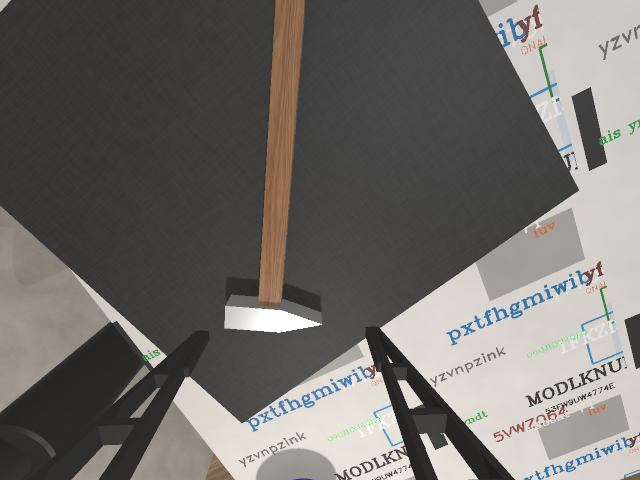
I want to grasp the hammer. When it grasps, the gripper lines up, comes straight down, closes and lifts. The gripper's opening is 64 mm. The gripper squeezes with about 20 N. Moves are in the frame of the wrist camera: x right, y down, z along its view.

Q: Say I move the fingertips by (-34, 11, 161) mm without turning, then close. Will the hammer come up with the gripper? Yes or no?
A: Yes

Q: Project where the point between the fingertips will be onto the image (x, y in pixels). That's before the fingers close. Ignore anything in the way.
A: (269, 292)

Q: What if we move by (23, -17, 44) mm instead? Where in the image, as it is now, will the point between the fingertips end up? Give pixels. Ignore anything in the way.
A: (337, 277)
